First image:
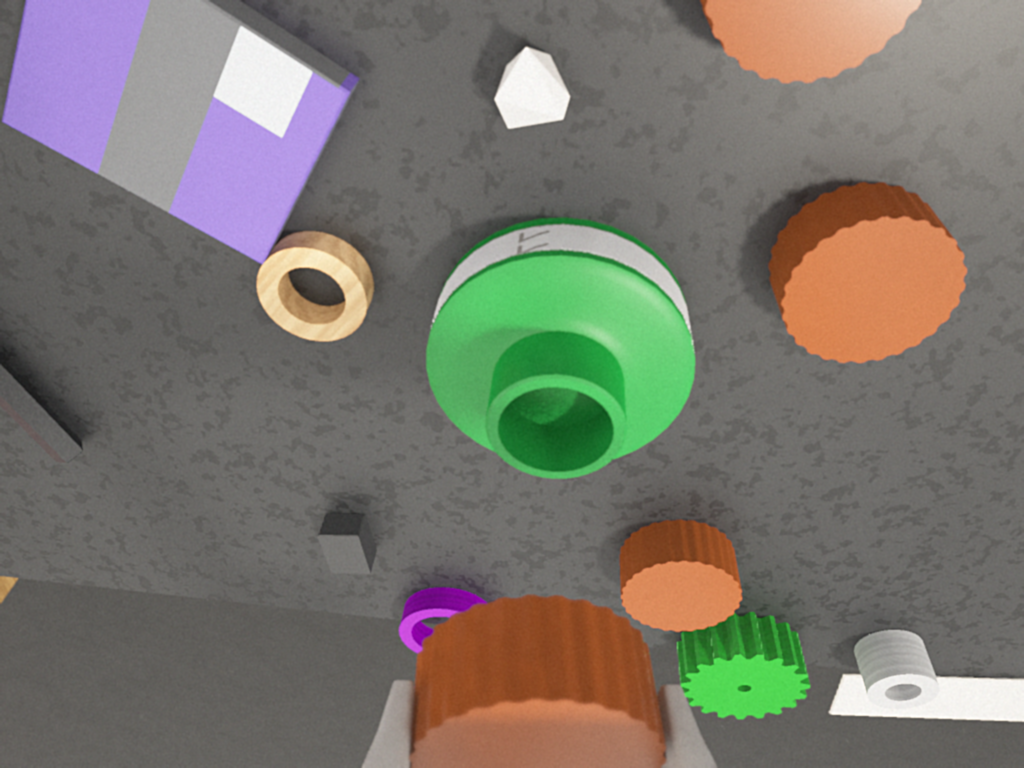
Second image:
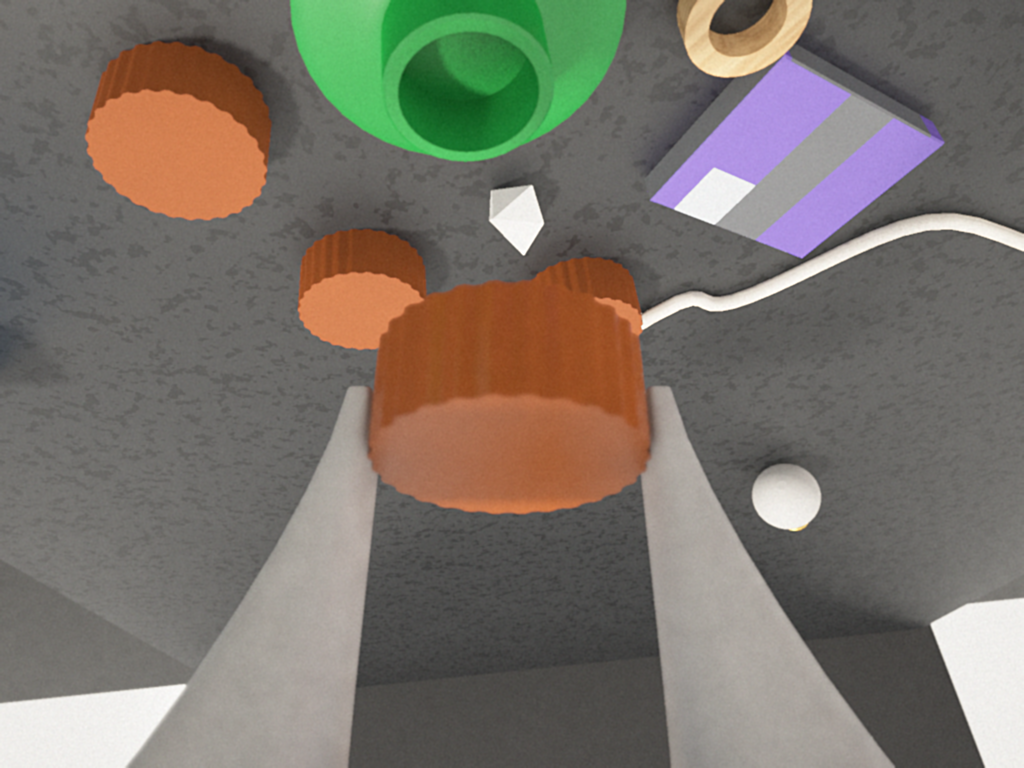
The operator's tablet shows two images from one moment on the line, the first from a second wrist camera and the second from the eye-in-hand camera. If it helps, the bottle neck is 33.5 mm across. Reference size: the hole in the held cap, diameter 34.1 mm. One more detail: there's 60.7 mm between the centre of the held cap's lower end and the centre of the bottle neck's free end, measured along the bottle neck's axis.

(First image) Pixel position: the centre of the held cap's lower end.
(533, 664)
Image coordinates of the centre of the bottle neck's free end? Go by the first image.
(555, 431)
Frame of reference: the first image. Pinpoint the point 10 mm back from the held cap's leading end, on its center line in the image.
(535, 720)
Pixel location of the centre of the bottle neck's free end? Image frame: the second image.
(469, 96)
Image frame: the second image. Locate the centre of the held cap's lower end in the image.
(509, 360)
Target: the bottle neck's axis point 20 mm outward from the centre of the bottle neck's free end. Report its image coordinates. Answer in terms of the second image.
(477, 168)
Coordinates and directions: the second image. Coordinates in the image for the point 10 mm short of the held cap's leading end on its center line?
(509, 418)
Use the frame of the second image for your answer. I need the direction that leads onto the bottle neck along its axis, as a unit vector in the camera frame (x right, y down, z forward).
[-0.10, -0.85, 0.52]
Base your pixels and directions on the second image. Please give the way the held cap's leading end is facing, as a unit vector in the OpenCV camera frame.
[0.00, -0.86, 0.50]
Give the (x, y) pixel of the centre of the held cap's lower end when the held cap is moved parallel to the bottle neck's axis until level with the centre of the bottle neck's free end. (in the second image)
(479, 102)
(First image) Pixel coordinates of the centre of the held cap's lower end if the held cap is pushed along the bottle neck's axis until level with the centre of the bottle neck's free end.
(548, 425)
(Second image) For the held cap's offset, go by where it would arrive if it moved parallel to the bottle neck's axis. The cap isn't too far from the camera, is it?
Yes, it is.
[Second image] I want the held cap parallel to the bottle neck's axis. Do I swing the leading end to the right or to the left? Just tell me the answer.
left
